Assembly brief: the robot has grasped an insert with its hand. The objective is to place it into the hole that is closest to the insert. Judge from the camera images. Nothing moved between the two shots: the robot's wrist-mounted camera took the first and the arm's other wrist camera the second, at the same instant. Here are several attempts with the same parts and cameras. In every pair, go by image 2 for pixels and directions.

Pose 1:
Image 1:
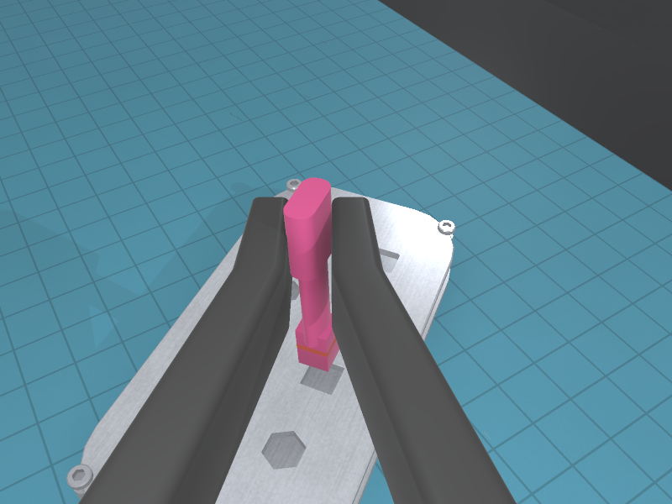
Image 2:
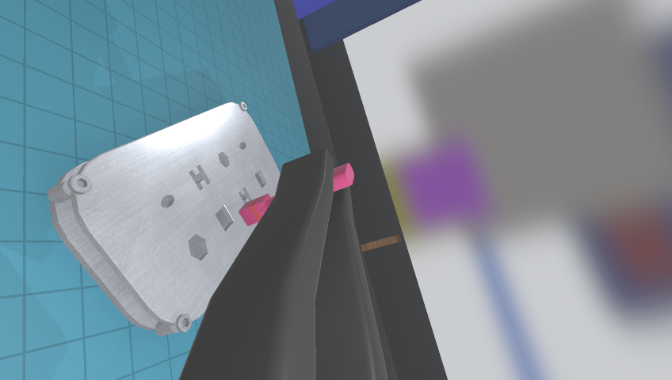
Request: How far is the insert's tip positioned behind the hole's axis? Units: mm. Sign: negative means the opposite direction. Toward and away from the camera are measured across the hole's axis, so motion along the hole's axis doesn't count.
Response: -2
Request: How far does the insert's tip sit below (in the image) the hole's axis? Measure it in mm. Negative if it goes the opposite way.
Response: 2
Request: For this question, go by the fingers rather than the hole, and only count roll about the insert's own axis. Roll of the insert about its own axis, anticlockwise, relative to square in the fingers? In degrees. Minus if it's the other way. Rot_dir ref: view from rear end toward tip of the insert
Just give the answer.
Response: -22.3
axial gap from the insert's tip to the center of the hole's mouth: 13 mm

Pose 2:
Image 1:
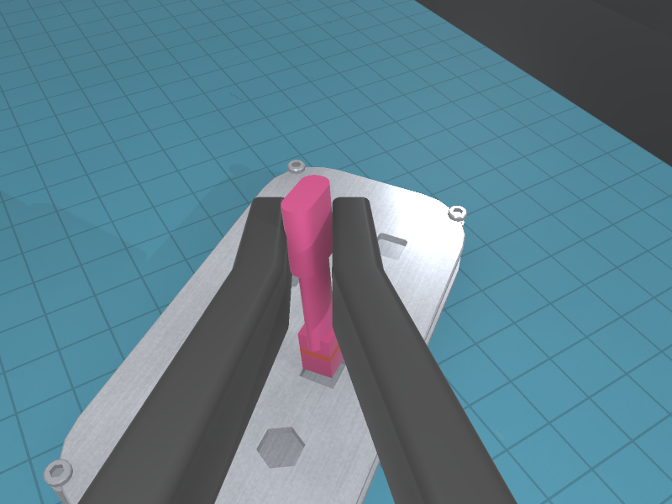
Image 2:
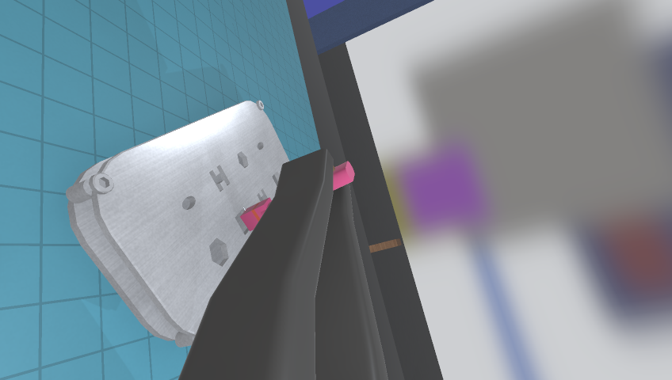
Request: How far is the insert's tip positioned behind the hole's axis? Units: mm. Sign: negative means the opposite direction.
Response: 0
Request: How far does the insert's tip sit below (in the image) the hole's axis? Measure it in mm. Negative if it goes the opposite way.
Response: 0
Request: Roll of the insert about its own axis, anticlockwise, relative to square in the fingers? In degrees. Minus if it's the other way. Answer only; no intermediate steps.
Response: -25.0
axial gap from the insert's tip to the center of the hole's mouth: 2 mm
